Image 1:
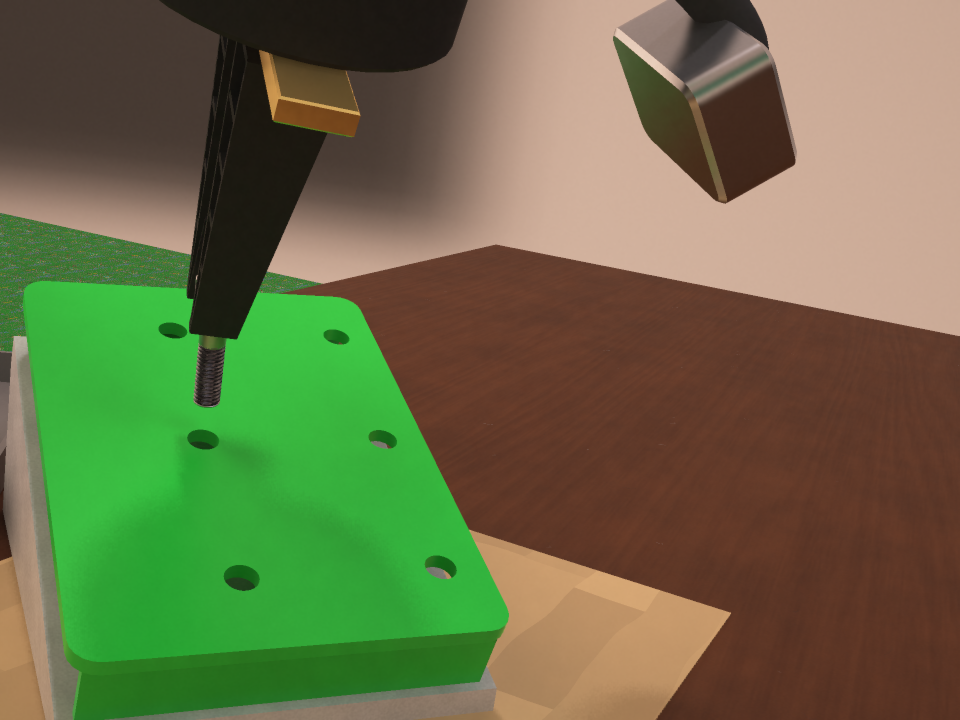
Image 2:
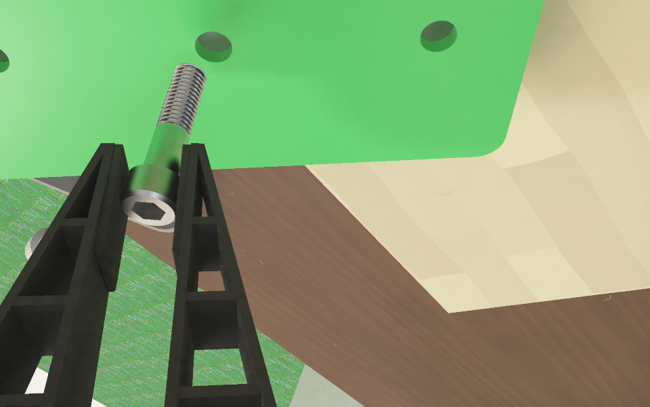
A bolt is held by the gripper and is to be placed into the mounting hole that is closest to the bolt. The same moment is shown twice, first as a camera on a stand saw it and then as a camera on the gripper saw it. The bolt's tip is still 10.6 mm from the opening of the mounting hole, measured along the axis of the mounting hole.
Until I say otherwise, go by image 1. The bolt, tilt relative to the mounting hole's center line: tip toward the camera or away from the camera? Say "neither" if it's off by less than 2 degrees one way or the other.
toward

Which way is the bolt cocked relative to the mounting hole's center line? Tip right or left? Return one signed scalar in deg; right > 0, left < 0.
5

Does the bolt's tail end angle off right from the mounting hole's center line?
no

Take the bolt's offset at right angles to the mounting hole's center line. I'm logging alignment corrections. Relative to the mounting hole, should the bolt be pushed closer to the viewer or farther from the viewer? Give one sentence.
It should be pushed closer to the viewer.

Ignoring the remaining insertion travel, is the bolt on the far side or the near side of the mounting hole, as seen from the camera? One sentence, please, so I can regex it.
It is on the far side.

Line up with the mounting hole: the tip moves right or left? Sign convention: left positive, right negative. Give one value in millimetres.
-1

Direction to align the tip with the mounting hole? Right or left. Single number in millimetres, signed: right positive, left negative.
1
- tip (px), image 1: (206, 401)
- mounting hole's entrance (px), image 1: (203, 439)
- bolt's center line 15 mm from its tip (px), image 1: (210, 357)
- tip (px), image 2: (190, 74)
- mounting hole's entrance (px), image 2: (213, 47)
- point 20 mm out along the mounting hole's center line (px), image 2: (206, 99)
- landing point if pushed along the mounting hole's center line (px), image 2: (195, 48)
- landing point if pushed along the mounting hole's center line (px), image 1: (200, 429)

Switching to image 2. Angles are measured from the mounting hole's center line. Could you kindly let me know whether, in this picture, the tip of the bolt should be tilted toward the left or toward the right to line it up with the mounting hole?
The tip should be tilted toward the left.

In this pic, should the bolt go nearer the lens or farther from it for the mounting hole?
Nearer

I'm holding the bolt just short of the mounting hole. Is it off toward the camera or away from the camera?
It's off away from the camera.
